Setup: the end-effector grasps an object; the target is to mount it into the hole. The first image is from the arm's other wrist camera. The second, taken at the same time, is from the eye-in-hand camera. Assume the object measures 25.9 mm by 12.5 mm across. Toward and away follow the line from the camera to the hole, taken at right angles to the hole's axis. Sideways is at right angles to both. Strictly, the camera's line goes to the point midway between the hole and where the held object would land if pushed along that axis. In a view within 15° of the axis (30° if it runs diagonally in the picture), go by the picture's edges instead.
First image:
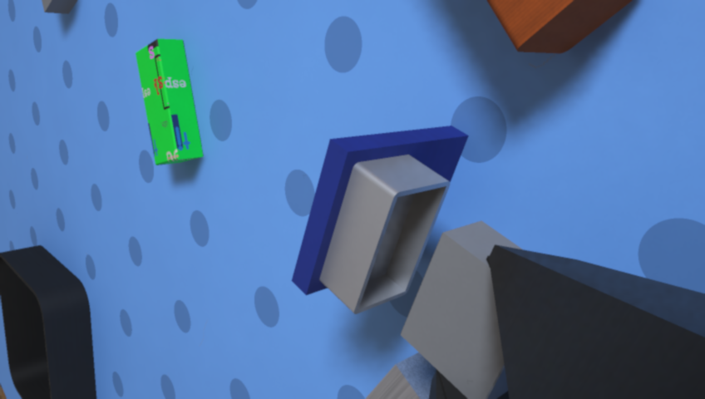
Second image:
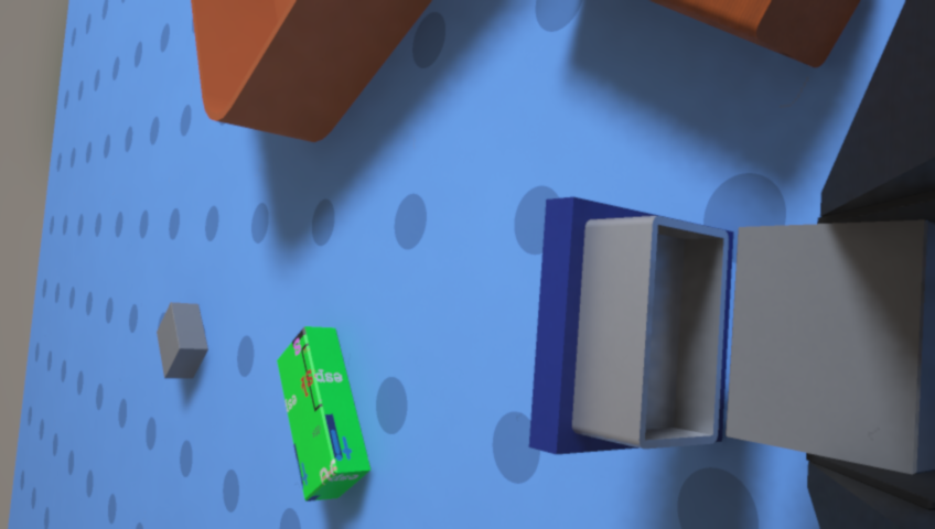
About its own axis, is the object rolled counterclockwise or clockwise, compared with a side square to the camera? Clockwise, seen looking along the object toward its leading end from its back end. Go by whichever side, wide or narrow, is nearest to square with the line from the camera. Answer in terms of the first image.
Counterclockwise
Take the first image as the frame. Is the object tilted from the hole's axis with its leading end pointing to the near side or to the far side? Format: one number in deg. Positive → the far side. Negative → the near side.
0
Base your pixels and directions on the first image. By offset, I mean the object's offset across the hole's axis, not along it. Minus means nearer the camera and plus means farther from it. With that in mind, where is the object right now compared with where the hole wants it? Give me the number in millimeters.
-1.3 mm
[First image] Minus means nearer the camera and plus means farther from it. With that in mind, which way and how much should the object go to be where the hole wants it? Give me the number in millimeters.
+1.3 mm
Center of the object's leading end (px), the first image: (439, 278)
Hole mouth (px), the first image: (401, 248)
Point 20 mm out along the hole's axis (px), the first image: (472, 305)
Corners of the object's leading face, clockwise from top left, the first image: (442, 231), (480, 219), (437, 316), (399, 334)
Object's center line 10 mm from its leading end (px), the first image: (477, 308)
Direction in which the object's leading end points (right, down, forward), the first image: [-0.64, -0.52, 0.57]
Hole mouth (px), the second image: (686, 333)
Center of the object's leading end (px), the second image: (758, 332)
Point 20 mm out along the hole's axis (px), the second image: (826, 345)
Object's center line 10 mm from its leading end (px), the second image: (836, 339)
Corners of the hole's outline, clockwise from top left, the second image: (658, 224), (724, 238), (713, 435), (644, 440)
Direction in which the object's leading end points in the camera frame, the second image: [-0.61, -0.01, 0.79]
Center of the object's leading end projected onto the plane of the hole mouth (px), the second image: (683, 327)
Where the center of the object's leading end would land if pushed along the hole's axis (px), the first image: (400, 246)
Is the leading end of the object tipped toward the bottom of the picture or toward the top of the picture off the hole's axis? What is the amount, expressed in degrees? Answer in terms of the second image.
0°
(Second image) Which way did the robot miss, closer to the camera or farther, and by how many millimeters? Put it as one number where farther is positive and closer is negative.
-0.9 mm
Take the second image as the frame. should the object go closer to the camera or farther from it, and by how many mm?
farther from the camera, 0.9 mm
